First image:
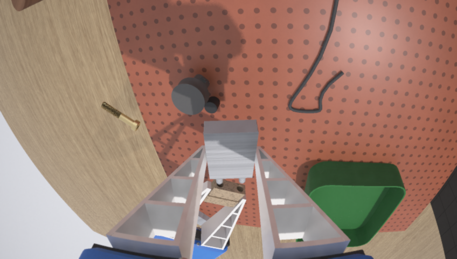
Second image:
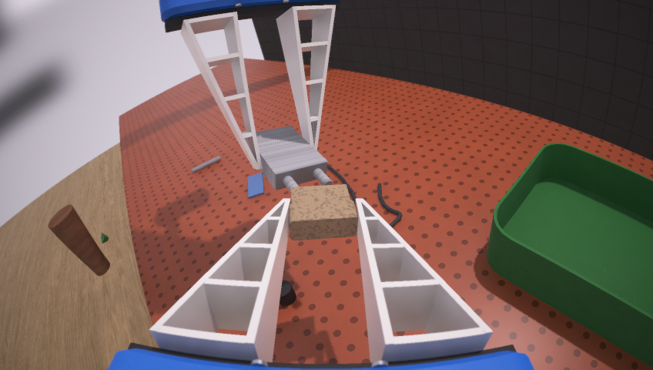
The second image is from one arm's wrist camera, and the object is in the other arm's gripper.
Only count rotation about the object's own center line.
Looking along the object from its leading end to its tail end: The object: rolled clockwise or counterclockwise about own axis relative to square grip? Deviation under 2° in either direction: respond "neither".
Clockwise
